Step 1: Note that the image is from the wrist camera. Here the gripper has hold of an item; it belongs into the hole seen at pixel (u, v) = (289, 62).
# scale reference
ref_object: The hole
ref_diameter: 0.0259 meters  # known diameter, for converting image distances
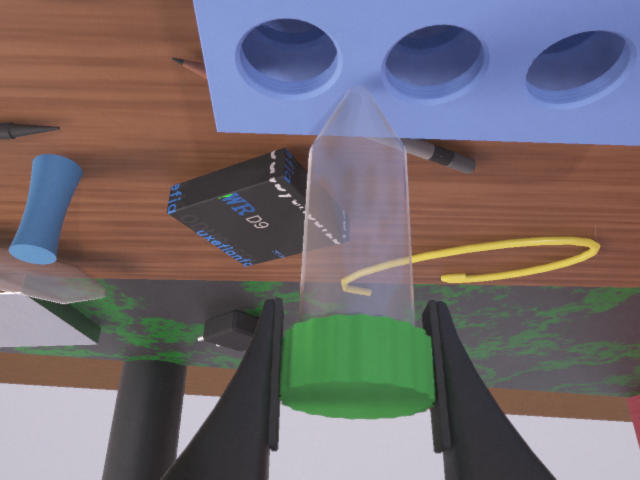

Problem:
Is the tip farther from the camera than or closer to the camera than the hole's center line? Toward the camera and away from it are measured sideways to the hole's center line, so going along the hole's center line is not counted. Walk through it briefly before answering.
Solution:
Tip at [357, 94], hole at [289, 62]
Gap along the axis ≈ 3.0 mm
Pushed straight in, it lands at [357, 86]
Its miss has a component of 23.3 px farther from the camera
Scale that way ≈ 2.78 px/mm
Offset = 23.3 / 2.78 = 8.4 mm
So: Farther
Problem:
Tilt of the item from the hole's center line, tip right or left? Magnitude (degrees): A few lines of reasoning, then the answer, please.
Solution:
Tip at [357, 94]
50 mm back along its center line: [356, 255]
If it were straight, that would be at [364, 257]
The difference has a component of 7.5 px left
At about 4.39 px/mm, that's 7.5 / 4.39 = 1.7 mm
Its rear end leans asin(1.7 / 50) = 2° that way, so its tip points right
So: Right, 2°
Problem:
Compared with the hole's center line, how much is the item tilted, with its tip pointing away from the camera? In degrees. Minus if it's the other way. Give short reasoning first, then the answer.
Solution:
Tip at [357, 94]
50 mm back along its center line: [356, 255]
If it were straight, that would be at [364, 257]
The difference has a component of 2.0 px closer to the camera
At about 2.02 px/mm, that's 2.0 / 2.02 = 1.0 mm
Its rear end leans asin(1.0 / 50) = 1° that way, so its tip points farther from the camera
So: +1
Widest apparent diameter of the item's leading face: 23 px
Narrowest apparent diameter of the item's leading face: 16 px
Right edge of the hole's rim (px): [338, 62]
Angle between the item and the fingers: 2°
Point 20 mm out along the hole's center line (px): [286, 121]
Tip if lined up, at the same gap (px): [288, 71]
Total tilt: 2°
